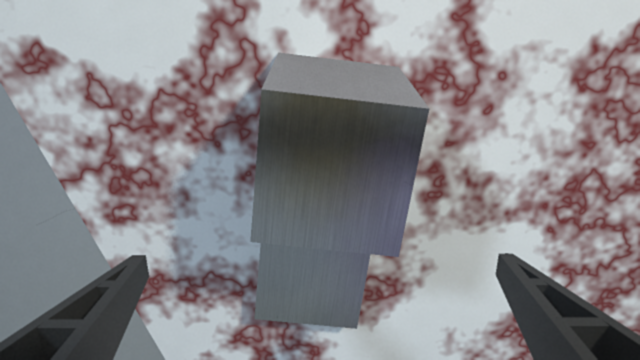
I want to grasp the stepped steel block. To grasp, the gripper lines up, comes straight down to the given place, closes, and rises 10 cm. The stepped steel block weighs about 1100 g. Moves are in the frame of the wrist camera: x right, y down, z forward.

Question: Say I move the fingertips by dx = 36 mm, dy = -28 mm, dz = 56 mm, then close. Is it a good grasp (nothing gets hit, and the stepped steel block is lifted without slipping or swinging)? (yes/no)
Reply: no

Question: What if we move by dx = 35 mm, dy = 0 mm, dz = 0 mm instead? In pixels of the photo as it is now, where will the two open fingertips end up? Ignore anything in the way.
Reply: (288, 265) and (637, 264)

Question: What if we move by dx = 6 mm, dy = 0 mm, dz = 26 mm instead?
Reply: (197, 251) and (487, 249)

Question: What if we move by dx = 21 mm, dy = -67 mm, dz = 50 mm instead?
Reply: (255, 48) and (506, 46)

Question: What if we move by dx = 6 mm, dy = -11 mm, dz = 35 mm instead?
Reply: (203, 211) and (477, 210)

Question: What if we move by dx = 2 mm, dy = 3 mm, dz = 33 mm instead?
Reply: (189, 258) and (467, 257)

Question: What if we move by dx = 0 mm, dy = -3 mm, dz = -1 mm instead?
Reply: (146, 252) and (498, 251)
